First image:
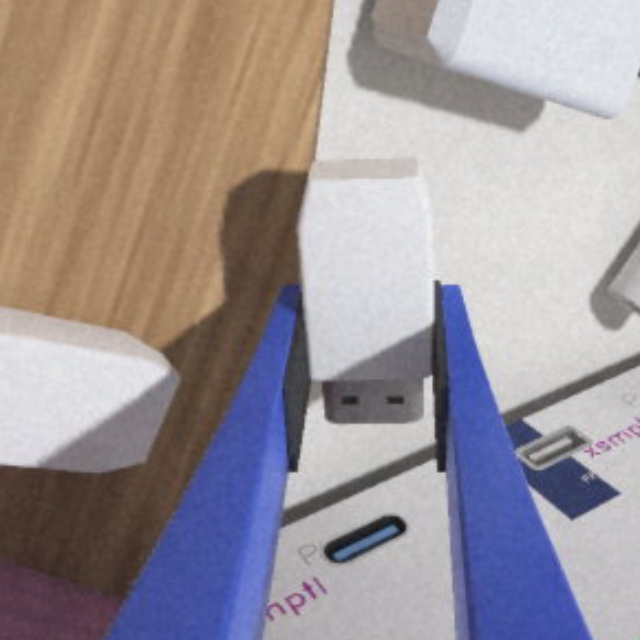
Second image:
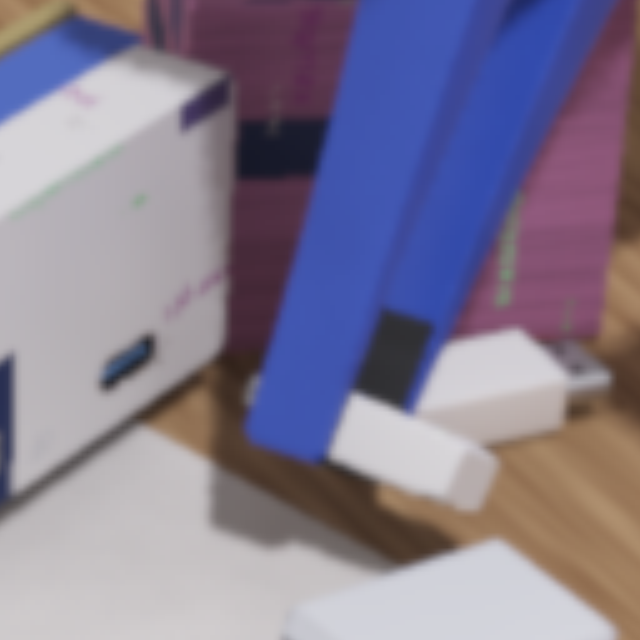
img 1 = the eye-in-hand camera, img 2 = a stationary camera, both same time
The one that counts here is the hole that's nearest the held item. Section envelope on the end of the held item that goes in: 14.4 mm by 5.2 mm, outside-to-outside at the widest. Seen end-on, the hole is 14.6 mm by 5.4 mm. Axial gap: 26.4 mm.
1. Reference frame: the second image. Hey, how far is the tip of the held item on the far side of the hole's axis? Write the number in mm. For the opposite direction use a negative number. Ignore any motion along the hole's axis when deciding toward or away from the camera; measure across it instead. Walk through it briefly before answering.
The second image: leading end at [267, 394], hole at [128, 362]
The first image: leading end at [374, 414], hole at [366, 538]
Let g be the gap along the axis, d the offset away from the second image's camera, and s the offset downward in the second image
s ≈ -2.7 mm
In the second image it looks 21.9 mm out along the axis: 0.87 g + 0.5 d = 21.9
In the first image it looks 1.8 mm across the axis (right is positive): -1.0 d + 0.06 s = 1.8
Solving: g = 26.3 mm, d = -2.0 mm
Answer: -2.0
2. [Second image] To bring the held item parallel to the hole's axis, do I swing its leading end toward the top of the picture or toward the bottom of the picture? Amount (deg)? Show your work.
Leading end at [267, 394]
30 mm back along its center line: [430, 463]
If it were straight, that would be at [433, 454]
The difference has a component of 9.1 px toward the bottom of the picture
At about 6.73 px/mm, that's 9.1 / 6.73 = 1.4 mm
Its tail end leans asin(1.4 / 30) = 3° that way, so its leading end points toward the top of the picture
Answer: 3° down
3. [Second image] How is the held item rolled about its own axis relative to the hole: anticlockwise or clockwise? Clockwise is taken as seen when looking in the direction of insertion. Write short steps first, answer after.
Across its leading end, its midline runs from [260, 410] to [274, 379]
Matched to the hole, that would run from [265, 408] to [268, 380]
So it's rolled about 34° clockwise
Answer: clockwise
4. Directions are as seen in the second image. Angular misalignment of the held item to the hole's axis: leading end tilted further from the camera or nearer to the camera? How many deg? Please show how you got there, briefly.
If it were straight, the held item would be seen about 62° from end-on
It's seen about 63° from end-on
Its tail end leans 63 - 62 = 1° further from the camera, so its leading end points nearer to the camera
Answer: 1° nearer
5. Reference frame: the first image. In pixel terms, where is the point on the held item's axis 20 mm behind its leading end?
[369, 290]
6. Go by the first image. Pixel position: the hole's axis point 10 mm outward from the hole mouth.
[364, 490]
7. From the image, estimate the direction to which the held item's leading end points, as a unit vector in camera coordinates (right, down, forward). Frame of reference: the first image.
[0.02, 0.90, 0.43]
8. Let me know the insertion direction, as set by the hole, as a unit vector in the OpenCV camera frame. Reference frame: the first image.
[0.01, 0.88, 0.47]
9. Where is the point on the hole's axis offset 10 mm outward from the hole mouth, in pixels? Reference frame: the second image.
[179, 381]
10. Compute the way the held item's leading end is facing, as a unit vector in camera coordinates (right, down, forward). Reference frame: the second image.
[-0.74, -0.42, 0.53]
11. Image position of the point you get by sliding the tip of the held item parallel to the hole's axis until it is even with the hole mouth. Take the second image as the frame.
[128, 344]
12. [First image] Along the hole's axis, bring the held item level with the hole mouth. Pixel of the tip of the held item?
[377, 550]
